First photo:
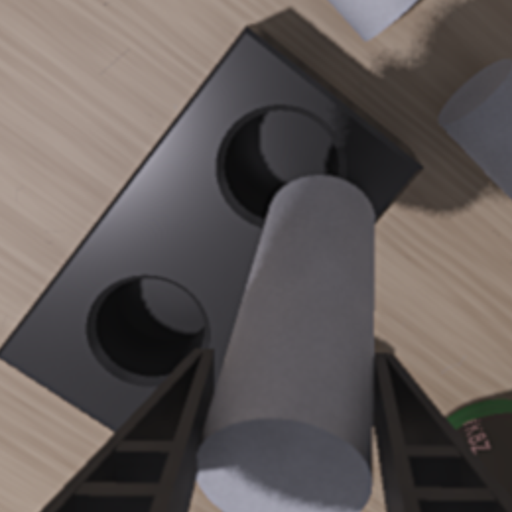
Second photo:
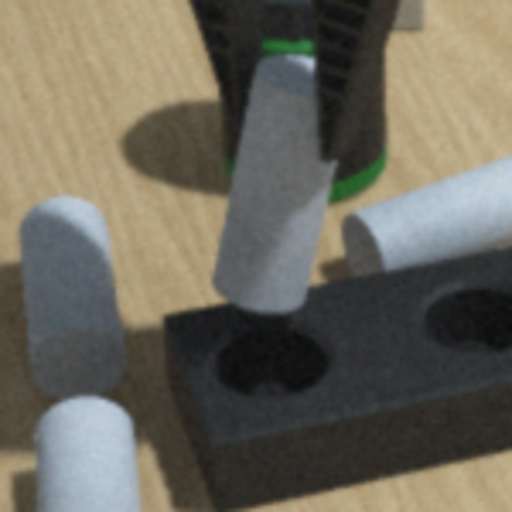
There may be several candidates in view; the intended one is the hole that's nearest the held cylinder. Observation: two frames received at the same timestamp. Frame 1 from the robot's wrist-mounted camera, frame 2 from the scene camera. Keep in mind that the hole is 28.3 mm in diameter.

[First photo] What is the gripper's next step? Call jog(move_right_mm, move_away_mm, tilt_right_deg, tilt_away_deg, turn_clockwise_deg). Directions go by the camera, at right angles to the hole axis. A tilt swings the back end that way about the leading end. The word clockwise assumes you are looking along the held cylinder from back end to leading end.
jog(-10.2, -8.1, 5, -15, 0)
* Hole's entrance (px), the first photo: [281, 169]
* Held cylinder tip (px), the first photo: [321, 221]
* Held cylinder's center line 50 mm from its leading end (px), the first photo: [292, 415]
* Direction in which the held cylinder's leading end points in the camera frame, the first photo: [0.09, -0.45, 0.89]
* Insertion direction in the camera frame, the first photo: [-0.02, -0.21, 0.98]
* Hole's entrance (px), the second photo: [271, 357]
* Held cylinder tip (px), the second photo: [258, 288]
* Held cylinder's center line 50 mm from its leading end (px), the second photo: [297, 112]
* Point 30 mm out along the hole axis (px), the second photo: [265, 261]
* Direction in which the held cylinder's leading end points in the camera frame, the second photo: [-0.25, 0.88, 0.41]
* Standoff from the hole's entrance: 12.4 mm
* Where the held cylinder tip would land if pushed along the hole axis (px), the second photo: [261, 327]
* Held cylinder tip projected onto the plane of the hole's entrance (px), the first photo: [321, 203]

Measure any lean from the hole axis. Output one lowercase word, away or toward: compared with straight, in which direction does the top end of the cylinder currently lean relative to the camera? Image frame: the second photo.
away

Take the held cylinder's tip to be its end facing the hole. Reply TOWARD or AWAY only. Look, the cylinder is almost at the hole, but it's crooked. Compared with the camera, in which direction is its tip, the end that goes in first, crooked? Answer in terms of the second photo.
TOWARD
